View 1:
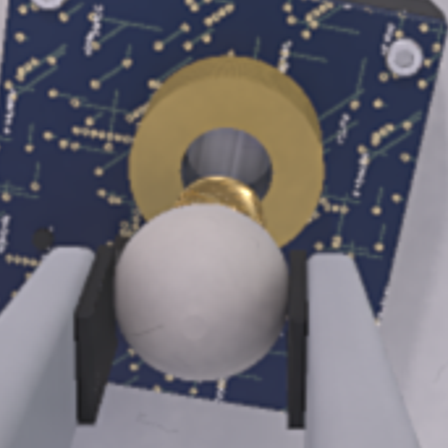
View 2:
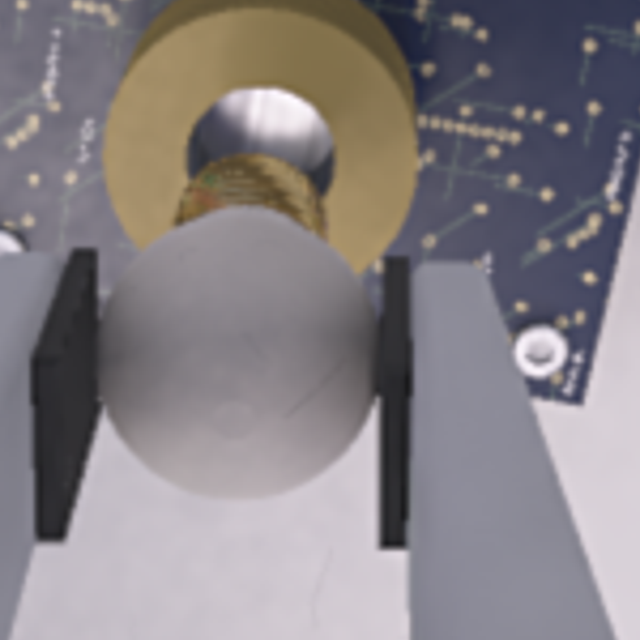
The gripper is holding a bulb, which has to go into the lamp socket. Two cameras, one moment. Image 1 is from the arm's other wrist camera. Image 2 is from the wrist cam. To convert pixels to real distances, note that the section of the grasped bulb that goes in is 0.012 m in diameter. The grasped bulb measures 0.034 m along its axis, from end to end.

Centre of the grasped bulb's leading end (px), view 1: x=219, y=219
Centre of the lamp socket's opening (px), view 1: x=226, y=172
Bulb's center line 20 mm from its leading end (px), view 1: x=205, y=277
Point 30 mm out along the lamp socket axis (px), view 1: x=215, y=251
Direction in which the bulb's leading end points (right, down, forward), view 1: [0.01, -0.33, 0.94]
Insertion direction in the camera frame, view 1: [-0.02, -0.35, 0.94]
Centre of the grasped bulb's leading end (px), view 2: x=251, y=222
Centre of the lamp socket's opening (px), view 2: x=260, y=160
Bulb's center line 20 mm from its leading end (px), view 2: x=242, y=328
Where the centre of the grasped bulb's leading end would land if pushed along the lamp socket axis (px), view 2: x=262, y=152
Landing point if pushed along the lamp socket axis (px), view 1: x=225, y=177
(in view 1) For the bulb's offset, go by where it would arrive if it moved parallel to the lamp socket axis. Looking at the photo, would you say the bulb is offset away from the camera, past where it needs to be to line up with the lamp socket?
Yes
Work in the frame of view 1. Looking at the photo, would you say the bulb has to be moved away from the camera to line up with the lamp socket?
No
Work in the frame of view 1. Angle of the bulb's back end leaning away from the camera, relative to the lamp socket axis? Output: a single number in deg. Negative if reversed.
-0.8
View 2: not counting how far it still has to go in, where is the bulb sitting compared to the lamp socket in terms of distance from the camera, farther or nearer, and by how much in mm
nearer, 1 mm
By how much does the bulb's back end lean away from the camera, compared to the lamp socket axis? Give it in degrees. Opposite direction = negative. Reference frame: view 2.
0.8
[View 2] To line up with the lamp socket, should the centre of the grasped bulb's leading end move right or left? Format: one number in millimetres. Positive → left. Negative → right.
0
